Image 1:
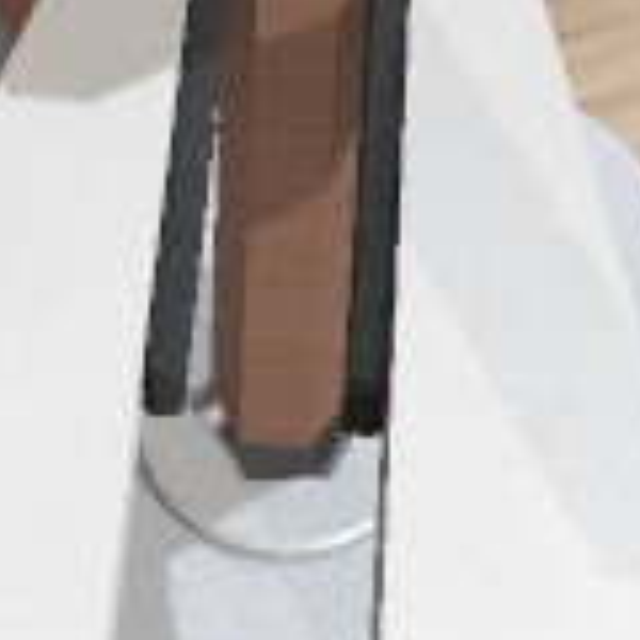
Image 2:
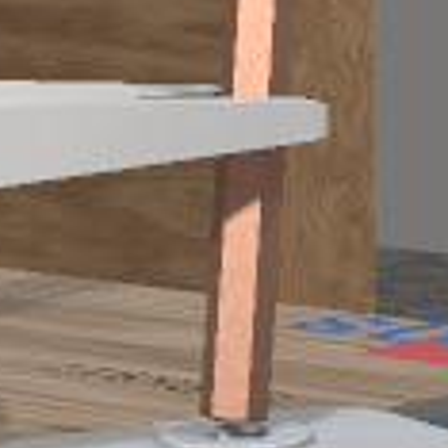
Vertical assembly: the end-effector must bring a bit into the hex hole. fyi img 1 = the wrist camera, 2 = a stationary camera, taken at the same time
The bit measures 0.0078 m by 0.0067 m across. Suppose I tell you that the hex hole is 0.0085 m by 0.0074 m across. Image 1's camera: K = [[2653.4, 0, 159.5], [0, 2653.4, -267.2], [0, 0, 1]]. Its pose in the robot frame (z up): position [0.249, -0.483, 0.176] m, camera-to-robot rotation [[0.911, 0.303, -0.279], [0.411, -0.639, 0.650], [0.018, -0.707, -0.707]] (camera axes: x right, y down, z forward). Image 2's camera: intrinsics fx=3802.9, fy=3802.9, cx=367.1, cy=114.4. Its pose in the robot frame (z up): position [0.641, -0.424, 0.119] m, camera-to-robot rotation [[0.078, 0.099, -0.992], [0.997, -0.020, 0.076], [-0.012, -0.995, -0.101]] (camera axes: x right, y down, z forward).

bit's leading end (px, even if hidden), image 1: (278, 399)
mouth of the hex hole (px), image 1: (280, 410)
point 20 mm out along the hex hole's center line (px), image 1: (300, 207)
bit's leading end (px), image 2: (233, 419)
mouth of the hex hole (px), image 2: (235, 431)
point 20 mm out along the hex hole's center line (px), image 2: (232, 253)
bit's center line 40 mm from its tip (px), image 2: (257, 59)
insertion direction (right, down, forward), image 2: [0.01, 0.99, 0.10]
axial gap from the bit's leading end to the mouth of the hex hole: 1.4 mm
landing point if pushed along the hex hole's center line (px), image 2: (233, 431)
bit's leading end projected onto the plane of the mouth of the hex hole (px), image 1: (277, 412)
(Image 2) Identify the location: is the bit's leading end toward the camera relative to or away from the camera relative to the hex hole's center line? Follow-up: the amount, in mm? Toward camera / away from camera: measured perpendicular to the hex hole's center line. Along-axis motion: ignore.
away, 0.1 mm
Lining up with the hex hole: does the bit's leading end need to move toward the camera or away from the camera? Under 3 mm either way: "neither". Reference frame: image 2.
neither
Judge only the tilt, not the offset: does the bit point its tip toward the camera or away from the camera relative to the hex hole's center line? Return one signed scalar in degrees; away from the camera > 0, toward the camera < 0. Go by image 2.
-3
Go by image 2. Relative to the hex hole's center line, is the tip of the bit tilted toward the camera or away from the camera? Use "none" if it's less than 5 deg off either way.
none
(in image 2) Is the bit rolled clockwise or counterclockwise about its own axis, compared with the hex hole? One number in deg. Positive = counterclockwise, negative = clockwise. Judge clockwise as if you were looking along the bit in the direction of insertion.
-7
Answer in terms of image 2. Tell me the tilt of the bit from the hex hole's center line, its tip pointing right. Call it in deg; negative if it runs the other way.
-5
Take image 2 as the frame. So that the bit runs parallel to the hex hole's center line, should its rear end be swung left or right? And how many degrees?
left, 5 deg
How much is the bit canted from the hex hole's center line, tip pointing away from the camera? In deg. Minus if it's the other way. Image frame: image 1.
-5
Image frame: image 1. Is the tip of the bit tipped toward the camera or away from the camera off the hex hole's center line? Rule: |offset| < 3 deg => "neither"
toward
